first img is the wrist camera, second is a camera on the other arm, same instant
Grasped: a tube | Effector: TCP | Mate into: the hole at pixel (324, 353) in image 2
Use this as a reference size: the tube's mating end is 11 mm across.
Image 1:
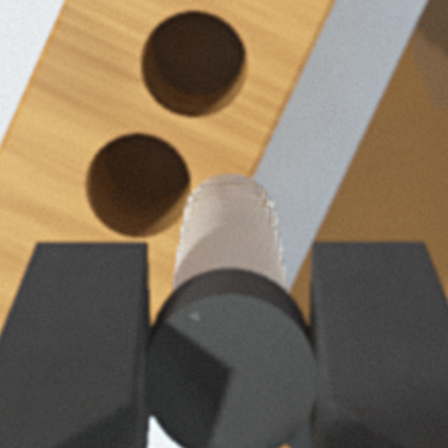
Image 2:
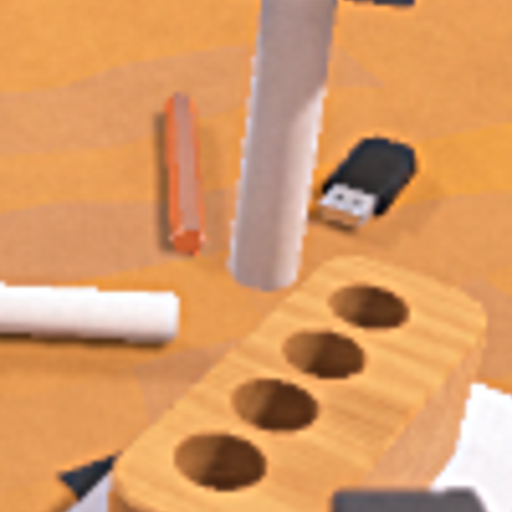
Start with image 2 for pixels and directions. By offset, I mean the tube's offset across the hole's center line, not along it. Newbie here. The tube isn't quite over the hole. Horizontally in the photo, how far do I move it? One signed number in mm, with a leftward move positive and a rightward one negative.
-11.9 mm
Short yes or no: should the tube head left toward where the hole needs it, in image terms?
No
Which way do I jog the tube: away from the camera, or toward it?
toward
